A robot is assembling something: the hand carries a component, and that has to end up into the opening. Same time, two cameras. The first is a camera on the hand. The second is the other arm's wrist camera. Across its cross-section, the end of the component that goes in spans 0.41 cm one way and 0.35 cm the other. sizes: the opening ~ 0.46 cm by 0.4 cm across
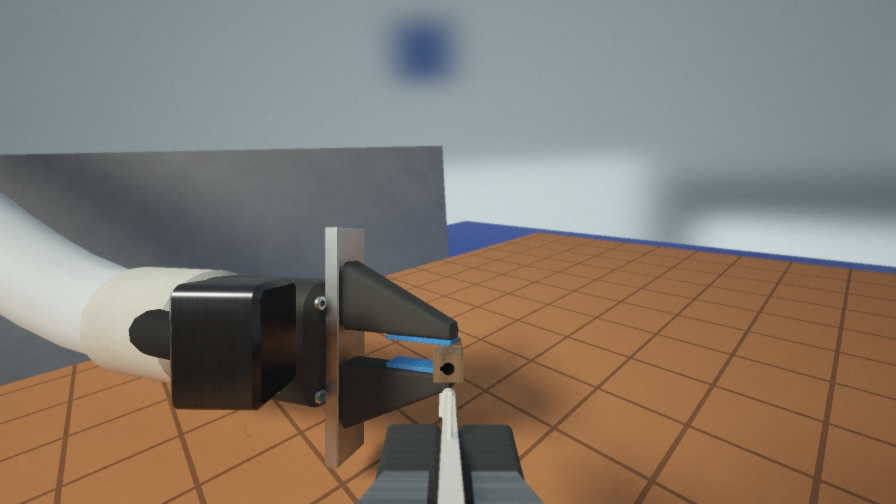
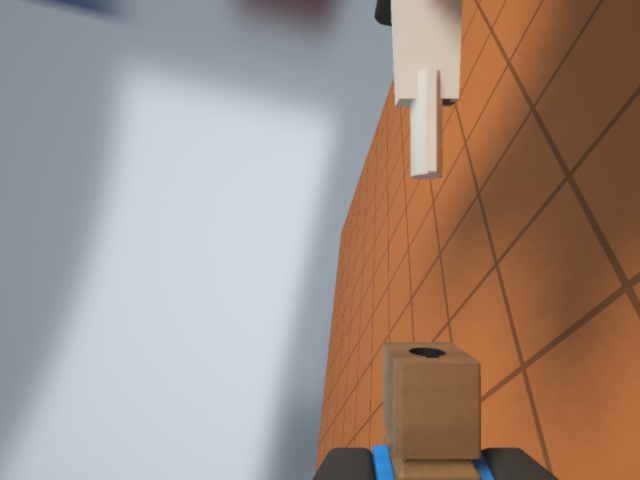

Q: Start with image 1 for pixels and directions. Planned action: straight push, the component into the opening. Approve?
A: Yes. It's lined up and straight, so slide it straight in.
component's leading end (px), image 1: (448, 394)
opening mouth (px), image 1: (448, 368)
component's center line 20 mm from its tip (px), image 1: (449, 433)
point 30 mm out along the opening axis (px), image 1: (448, 412)
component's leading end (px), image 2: (426, 176)
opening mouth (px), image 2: (427, 351)
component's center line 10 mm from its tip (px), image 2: (426, 88)
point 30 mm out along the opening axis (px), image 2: (426, 84)
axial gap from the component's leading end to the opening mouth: 19.5 mm
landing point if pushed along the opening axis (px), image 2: (427, 351)
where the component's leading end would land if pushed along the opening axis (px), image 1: (448, 368)
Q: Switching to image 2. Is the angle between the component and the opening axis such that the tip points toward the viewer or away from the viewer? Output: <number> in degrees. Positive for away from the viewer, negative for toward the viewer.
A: 0
